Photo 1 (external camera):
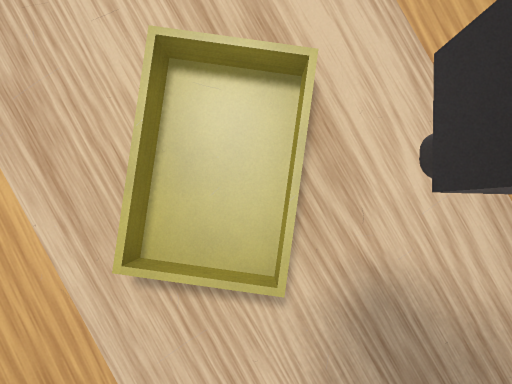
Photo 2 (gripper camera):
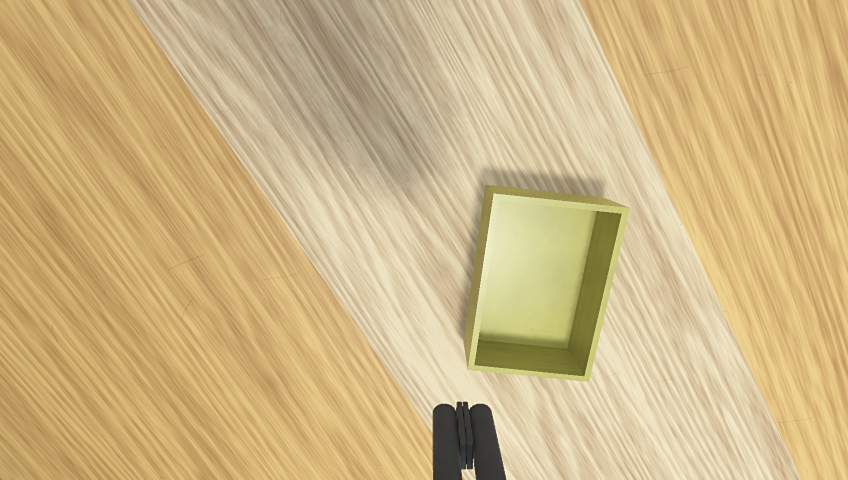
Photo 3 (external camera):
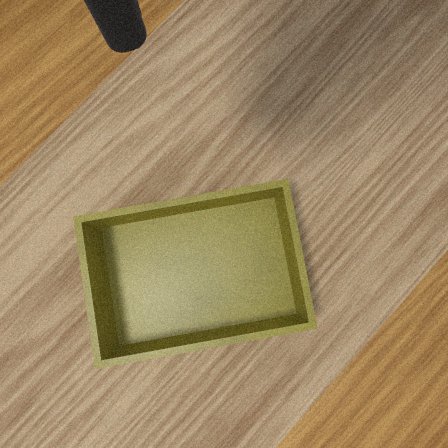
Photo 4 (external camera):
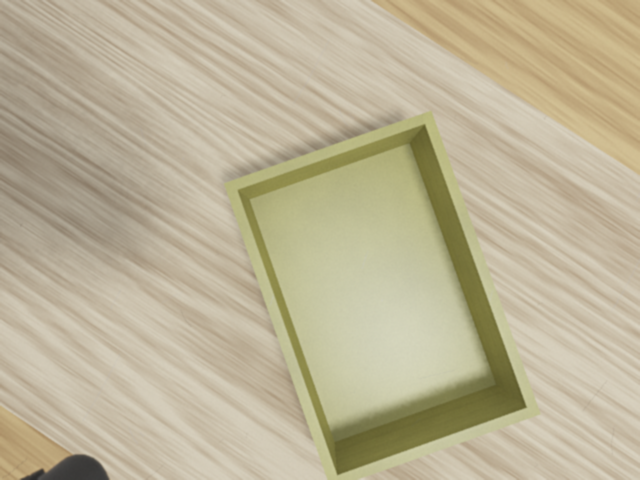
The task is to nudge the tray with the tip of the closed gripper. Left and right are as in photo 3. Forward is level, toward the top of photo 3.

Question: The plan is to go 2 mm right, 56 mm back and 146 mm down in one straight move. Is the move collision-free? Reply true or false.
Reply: true
